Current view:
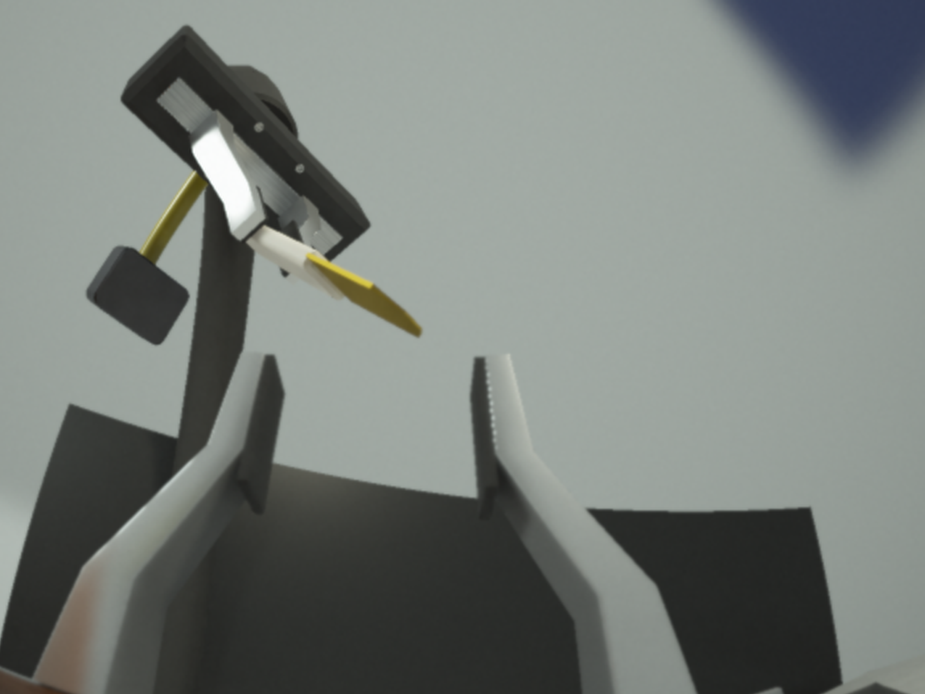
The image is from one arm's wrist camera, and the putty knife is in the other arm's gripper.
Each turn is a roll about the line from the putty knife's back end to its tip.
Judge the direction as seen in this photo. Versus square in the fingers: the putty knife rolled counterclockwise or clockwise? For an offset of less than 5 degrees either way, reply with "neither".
neither
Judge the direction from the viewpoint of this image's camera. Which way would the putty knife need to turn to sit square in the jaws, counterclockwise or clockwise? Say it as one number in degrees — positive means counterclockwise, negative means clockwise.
3.7
